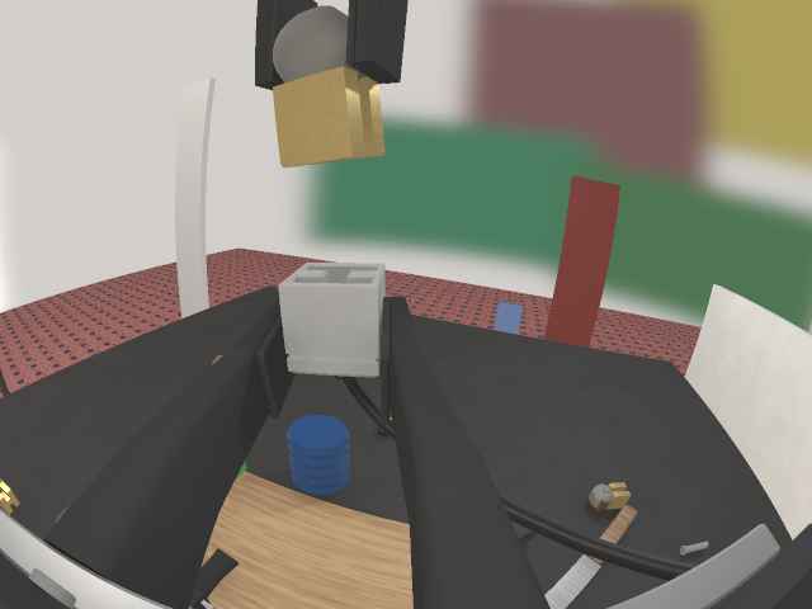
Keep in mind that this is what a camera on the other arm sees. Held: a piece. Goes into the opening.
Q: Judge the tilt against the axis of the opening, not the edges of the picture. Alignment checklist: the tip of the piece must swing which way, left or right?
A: left
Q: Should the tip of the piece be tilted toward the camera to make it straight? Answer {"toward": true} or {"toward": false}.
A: {"toward": true}
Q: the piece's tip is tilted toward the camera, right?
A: no
